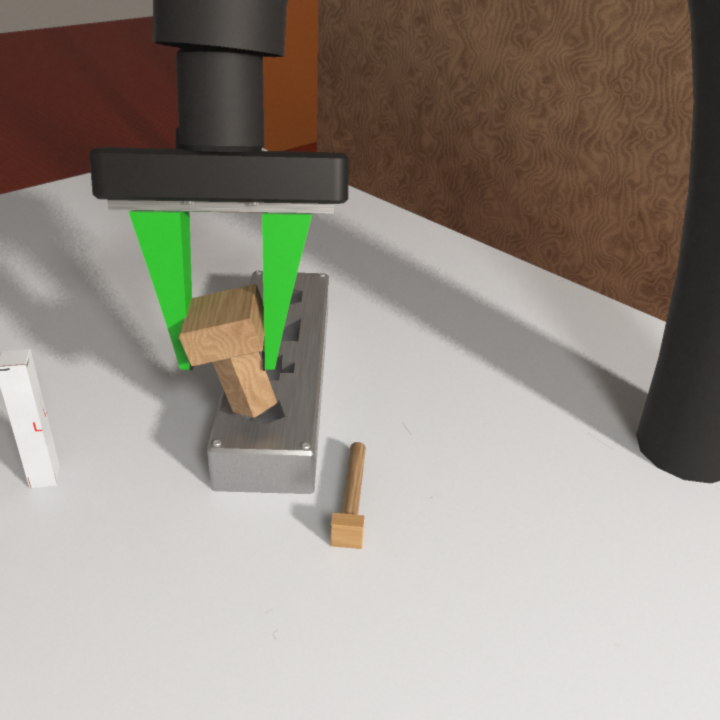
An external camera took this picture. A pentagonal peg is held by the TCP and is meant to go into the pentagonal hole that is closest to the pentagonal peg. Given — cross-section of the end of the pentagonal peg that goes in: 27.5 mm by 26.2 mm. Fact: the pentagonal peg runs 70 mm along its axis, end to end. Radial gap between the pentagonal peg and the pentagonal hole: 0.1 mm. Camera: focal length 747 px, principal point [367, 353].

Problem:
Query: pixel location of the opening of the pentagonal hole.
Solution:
[263, 411]
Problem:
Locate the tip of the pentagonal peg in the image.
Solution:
[256, 404]
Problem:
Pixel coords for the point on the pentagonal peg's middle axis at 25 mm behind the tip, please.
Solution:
[243, 371]
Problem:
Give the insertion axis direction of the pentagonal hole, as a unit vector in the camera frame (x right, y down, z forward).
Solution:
[-0.05, 0.83, 0.56]
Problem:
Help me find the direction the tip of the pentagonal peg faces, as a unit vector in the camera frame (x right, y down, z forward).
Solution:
[0.22, 0.80, 0.55]
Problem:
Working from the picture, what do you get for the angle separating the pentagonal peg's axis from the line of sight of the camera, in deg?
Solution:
55
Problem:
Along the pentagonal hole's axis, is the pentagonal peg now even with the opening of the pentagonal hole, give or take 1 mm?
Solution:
No
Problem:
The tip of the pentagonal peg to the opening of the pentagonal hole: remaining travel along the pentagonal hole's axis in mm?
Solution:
10.5 mm
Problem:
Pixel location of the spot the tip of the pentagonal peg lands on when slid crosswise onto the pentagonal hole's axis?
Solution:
[263, 397]
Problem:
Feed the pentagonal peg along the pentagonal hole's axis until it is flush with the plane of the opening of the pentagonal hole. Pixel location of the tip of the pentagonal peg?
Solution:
[256, 417]
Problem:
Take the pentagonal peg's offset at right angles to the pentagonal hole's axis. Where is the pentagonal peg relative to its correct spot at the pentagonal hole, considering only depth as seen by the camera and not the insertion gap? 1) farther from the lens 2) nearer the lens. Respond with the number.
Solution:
2
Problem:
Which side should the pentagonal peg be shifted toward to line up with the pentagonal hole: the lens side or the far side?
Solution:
the far side
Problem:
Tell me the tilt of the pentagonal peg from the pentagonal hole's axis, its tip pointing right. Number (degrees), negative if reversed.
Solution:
15
